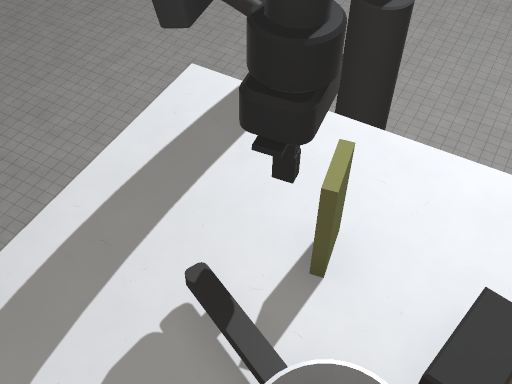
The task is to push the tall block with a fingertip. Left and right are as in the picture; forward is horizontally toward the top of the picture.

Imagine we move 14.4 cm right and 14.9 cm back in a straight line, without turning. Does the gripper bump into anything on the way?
Yes
